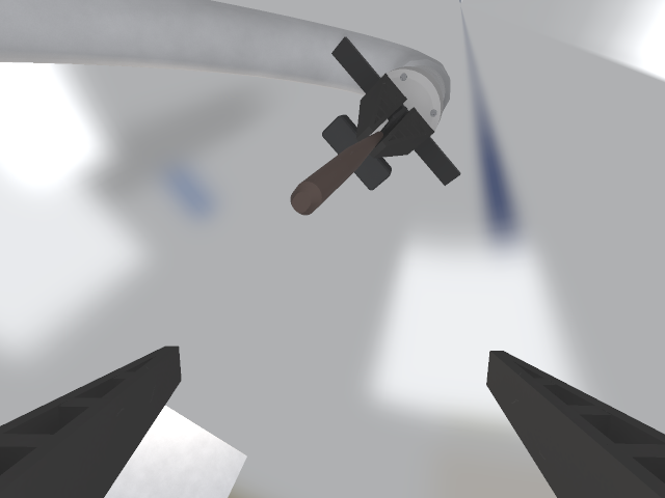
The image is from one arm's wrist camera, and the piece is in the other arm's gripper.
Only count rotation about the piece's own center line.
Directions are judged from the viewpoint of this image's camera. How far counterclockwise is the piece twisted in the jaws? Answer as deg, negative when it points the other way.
7
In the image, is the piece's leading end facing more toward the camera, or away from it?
Toward
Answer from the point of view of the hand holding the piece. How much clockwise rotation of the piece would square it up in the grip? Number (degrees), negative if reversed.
-7
